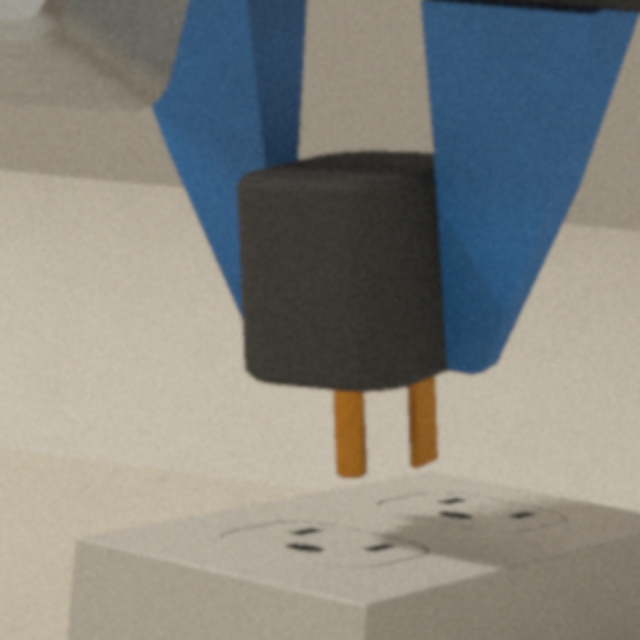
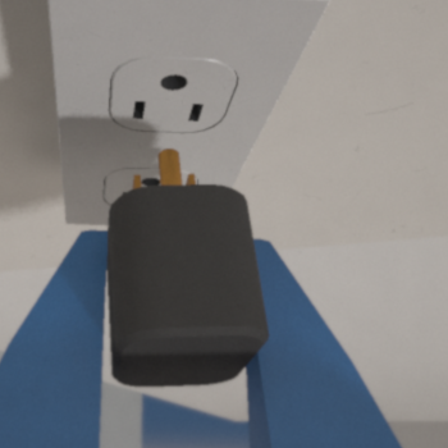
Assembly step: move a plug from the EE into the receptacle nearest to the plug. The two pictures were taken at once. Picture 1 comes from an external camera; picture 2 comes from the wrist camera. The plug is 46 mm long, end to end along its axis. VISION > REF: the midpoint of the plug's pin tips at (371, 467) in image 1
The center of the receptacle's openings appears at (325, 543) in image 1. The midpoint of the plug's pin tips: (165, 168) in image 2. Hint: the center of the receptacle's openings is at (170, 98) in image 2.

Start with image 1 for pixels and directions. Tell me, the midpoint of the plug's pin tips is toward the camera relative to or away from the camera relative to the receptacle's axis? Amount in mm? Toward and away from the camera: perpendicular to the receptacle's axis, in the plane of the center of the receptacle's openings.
away, 11.6 mm
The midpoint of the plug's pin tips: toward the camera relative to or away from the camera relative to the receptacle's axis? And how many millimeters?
away, 11.6 mm
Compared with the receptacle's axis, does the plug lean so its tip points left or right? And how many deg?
right, 7.1 degrees
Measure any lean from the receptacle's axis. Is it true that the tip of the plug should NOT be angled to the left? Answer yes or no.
no
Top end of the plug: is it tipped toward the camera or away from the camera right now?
toward
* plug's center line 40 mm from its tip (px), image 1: (361, 207)
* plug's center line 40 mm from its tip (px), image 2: (181, 333)
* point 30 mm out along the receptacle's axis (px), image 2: (170, 228)
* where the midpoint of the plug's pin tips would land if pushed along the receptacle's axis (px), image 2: (165, 129)
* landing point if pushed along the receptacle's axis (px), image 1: (365, 533)
